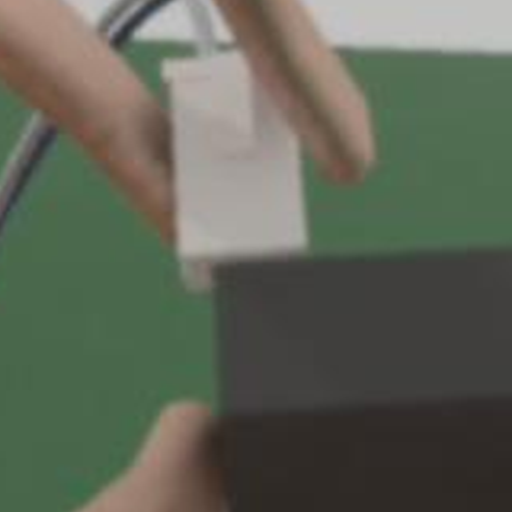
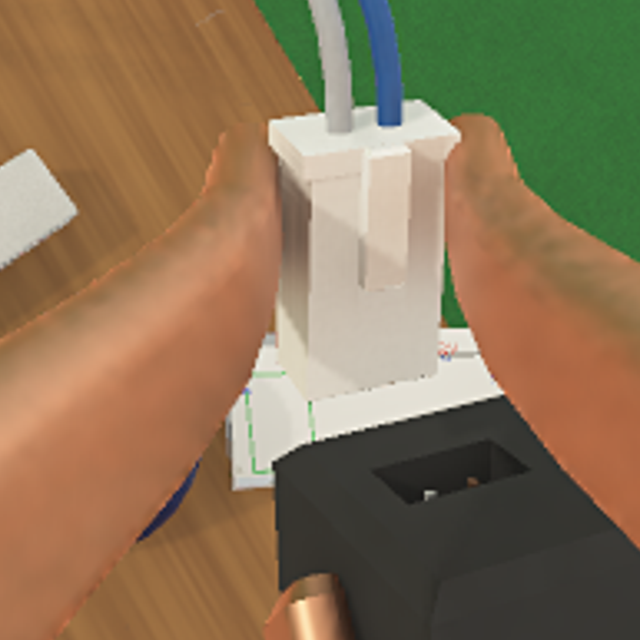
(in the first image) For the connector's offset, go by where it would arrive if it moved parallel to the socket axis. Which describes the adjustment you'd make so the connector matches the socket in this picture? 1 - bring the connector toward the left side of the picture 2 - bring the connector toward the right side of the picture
2

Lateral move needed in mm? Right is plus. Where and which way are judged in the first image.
8.5 mm

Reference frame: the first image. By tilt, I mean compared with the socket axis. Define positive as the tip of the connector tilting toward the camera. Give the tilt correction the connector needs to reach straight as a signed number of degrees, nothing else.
10

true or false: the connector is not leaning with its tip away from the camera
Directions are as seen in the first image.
false
